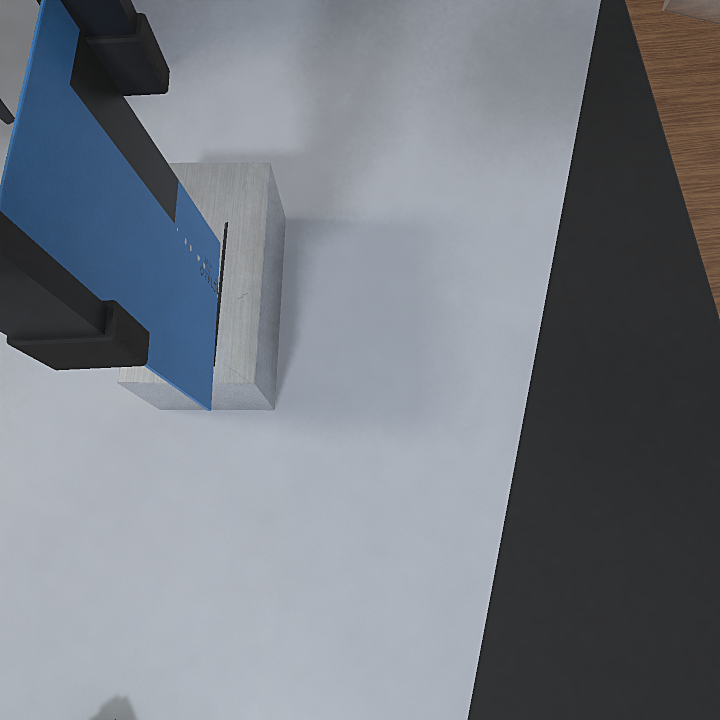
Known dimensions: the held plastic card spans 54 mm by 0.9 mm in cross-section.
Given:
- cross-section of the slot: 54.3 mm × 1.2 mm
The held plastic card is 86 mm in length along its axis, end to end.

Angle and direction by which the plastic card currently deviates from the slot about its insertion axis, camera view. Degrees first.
3° counterclockwise
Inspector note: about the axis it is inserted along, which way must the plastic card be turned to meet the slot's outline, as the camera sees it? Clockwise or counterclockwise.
clockwise
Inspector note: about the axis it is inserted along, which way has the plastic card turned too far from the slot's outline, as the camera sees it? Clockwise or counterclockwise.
counterclockwise
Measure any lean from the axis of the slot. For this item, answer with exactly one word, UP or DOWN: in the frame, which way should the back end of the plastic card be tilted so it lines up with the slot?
DOWN
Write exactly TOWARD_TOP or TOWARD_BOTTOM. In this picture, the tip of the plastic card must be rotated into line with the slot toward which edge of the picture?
TOWARD_TOP
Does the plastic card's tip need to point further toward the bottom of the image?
No
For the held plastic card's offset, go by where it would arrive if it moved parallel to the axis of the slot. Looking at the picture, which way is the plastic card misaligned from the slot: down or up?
Down
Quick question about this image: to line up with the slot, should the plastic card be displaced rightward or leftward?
It should be displaced leftward.
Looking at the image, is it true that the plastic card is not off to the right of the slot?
No
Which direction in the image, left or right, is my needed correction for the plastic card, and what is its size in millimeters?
Left, 6 mm
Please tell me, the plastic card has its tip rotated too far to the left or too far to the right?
Too far to the right.
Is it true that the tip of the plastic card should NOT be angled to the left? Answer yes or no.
no
